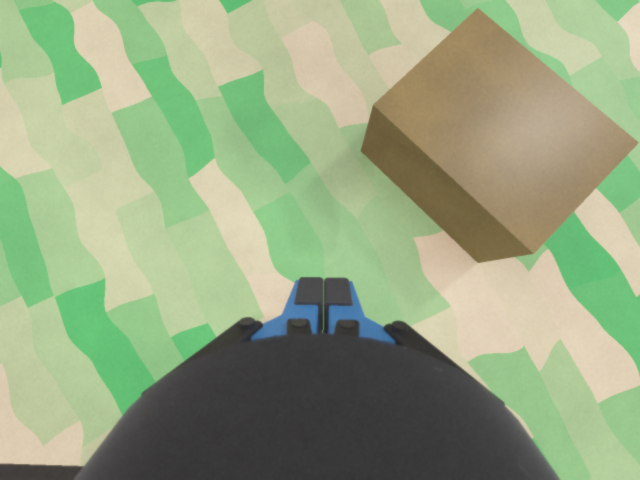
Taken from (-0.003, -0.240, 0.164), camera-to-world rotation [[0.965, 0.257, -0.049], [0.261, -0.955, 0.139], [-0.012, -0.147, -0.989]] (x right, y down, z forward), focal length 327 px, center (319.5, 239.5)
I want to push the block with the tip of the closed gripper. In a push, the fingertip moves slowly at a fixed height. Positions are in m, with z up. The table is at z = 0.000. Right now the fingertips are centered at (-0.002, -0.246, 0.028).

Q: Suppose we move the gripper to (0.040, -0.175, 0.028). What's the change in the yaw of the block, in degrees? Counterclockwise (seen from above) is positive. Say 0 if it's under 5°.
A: 0

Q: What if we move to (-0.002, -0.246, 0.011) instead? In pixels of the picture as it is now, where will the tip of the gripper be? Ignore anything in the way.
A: (323, 300)

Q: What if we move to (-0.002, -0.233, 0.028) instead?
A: (331, 271)

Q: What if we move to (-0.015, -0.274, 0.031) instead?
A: (272, 363)

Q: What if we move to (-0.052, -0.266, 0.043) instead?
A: (177, 322)

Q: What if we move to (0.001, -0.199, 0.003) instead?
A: (354, 210)
